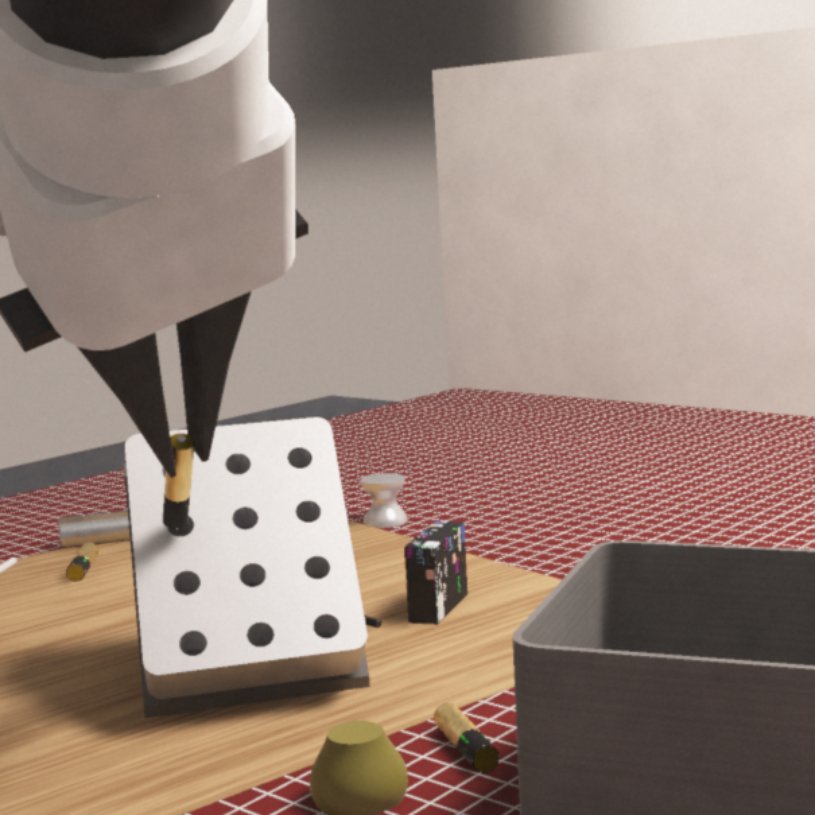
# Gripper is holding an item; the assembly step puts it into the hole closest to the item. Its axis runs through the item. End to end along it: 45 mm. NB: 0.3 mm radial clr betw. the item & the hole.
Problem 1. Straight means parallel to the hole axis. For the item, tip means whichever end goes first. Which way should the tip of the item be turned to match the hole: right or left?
Right
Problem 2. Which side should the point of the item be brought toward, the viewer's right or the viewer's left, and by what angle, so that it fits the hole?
The viewer's right, 6°
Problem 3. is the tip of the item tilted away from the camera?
no
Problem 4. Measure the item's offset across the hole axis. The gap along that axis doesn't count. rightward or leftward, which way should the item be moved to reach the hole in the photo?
rightward
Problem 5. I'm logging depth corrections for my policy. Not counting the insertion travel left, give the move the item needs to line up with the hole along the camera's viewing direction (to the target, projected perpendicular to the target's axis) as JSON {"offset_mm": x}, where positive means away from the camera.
{"offset_mm": 1.0}
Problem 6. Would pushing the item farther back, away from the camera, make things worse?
No
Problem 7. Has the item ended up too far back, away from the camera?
No
